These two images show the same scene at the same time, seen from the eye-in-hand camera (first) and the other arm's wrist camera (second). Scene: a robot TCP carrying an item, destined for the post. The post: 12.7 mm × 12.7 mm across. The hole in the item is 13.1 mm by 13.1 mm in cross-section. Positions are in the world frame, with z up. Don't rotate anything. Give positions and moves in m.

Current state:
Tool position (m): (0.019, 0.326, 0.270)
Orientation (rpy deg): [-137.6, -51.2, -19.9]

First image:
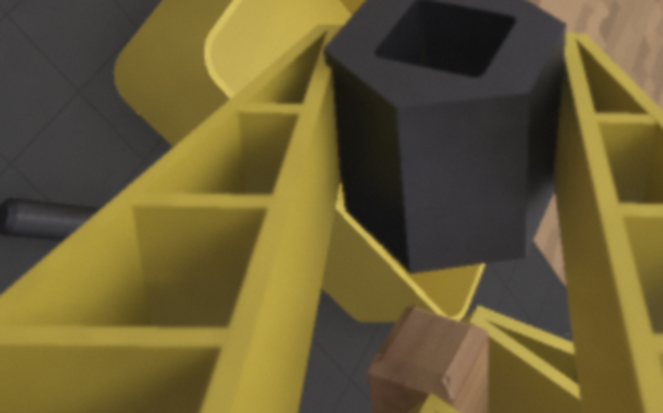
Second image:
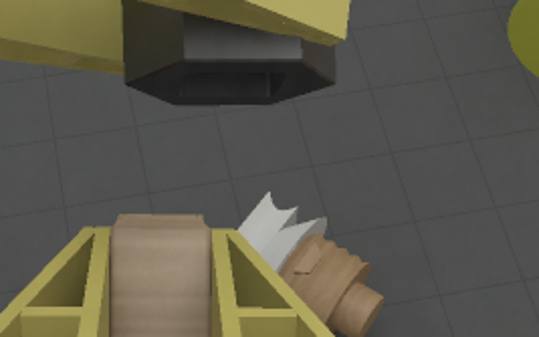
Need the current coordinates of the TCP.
(0.019, 0.326, 0.270)
